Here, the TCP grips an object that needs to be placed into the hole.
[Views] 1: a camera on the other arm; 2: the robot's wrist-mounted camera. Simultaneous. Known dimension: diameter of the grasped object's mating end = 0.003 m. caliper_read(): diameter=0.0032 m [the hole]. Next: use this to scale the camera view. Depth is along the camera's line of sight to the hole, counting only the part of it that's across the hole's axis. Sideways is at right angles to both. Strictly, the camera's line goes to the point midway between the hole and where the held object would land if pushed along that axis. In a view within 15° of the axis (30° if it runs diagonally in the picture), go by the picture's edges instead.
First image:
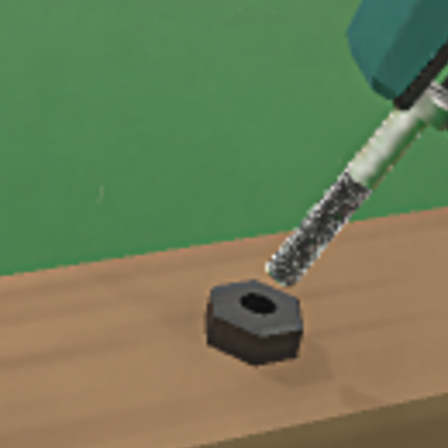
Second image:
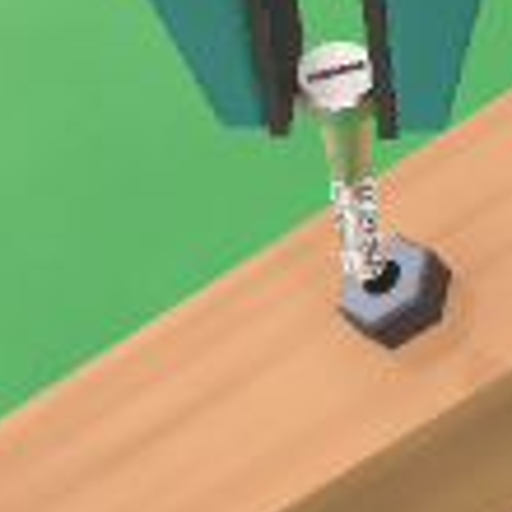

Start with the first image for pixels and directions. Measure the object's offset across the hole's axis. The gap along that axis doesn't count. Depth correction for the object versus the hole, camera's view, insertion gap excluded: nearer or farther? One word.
farther

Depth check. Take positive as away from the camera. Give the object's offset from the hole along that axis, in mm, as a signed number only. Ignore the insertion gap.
-1.0

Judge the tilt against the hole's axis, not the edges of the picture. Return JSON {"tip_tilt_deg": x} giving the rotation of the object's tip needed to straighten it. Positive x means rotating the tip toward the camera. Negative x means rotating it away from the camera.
{"tip_tilt_deg": -10}

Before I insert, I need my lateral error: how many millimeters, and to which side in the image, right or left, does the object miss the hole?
1.1 mm, right

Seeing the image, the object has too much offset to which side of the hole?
The right

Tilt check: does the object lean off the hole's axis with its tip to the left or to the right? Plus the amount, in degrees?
25° left

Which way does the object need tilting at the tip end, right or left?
Right
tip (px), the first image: (278, 277)
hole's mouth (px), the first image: (258, 303)
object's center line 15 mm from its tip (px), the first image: (390, 142)
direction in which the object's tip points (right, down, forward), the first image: [-0.59, 0.77, 0.24]
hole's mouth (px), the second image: (382, 278)
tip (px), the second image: (364, 264)
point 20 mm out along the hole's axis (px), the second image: (228, 120)
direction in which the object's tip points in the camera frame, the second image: [0.00, 0.52, 0.86]
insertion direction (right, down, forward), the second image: [0.45, 0.47, 0.76]
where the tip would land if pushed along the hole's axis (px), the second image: (388, 289)
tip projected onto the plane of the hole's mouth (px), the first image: (270, 312)

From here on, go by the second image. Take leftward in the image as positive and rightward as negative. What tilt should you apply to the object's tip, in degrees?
-21°

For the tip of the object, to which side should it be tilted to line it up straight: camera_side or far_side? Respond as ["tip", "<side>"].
["tip", "camera_side"]

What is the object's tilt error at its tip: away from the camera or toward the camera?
The tip is off by 17° away from the camera.
